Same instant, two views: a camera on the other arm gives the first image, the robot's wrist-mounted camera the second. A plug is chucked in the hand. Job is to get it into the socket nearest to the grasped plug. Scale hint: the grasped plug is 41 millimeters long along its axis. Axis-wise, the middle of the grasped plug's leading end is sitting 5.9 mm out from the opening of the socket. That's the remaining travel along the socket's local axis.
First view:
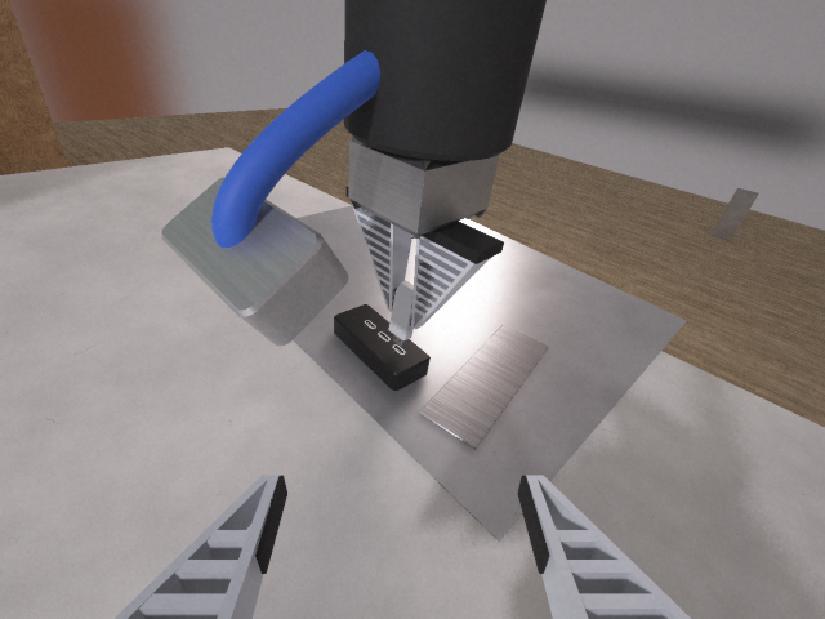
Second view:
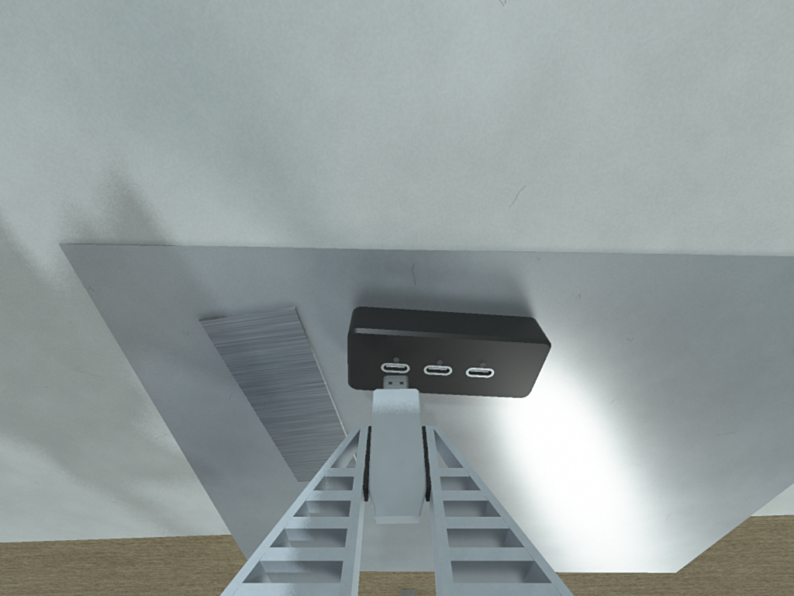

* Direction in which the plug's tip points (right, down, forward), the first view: [-0.17, 0.85, 0.51]
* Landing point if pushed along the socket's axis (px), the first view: (397, 350)
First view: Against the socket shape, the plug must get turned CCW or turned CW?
CW
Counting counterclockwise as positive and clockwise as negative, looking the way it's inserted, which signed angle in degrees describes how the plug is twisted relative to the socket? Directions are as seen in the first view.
4°
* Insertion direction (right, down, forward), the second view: [0.00, -0.53, 0.85]
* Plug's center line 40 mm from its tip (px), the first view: (409, 287)
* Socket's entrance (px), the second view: (395, 367)
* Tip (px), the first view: (398, 343)
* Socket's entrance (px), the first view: (399, 349)
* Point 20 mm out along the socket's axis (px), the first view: (402, 324)
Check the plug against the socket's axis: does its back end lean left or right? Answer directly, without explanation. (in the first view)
Right
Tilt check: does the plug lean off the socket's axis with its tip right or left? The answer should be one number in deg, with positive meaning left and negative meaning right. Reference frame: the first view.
+3
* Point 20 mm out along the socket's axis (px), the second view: (395, 415)
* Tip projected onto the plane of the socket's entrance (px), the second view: (395, 364)
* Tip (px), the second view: (395, 377)
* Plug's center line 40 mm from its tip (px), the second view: (397, 514)
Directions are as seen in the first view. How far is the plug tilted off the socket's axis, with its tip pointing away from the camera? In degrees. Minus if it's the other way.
-5
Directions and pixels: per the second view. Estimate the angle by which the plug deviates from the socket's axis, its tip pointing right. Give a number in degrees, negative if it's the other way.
-1
